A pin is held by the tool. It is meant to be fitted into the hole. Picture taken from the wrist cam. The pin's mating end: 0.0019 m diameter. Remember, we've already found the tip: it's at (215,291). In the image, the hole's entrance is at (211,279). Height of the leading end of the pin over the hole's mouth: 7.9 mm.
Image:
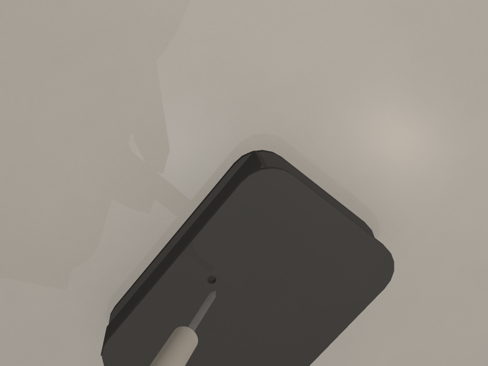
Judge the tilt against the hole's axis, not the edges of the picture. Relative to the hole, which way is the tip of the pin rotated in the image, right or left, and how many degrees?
Right, 20 degrees

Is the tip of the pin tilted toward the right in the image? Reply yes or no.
yes

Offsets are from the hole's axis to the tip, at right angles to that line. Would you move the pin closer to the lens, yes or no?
No

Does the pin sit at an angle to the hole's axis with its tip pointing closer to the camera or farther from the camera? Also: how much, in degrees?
Farther, 8 degrees

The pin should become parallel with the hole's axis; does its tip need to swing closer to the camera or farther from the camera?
Closer

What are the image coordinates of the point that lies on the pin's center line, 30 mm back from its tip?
(178,348)

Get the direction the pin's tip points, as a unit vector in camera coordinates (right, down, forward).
[0.24, -0.25, 0.94]

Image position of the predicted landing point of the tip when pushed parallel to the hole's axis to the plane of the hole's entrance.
(213,276)
